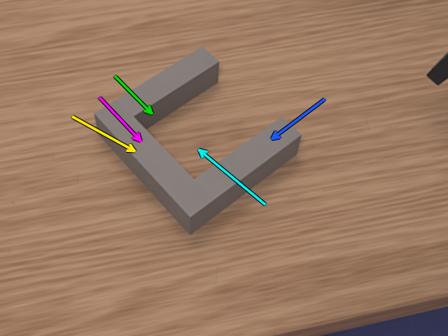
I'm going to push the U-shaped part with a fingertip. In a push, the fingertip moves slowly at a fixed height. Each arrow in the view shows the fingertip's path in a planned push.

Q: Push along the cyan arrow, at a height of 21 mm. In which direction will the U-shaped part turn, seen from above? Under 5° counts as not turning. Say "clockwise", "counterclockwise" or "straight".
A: straight

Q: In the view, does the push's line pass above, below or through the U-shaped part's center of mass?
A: Through it

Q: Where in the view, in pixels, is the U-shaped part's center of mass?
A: (185, 141)

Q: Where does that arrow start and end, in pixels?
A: From (264, 204) to (199, 150)
